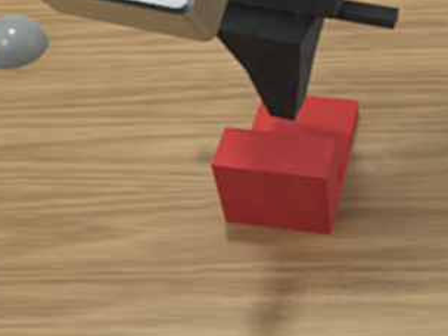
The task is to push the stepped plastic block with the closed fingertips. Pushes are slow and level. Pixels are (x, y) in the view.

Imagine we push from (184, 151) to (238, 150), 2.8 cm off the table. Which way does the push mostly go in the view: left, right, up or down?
right

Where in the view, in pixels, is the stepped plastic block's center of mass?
(287, 165)

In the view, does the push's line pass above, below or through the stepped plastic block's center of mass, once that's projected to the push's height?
Through it

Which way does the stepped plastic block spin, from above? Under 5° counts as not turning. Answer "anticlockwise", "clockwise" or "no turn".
no turn
